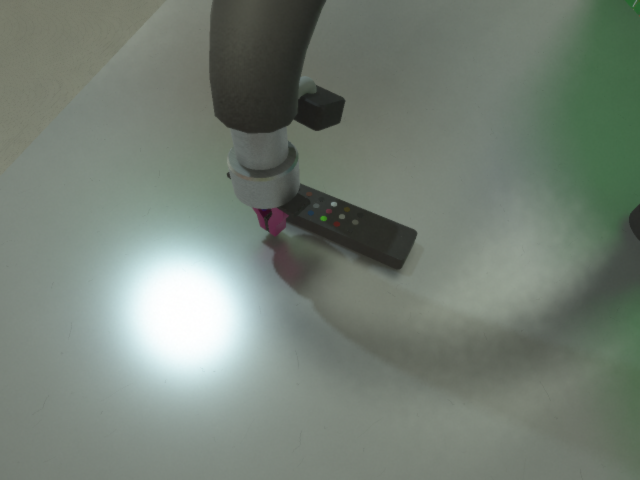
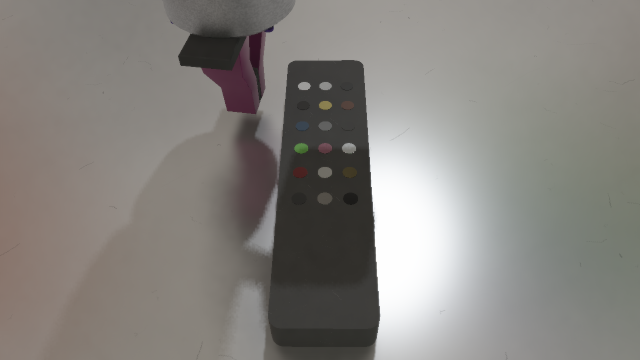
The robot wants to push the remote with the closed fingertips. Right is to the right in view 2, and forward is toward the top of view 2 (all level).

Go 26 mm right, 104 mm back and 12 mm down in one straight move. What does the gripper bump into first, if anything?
The remote
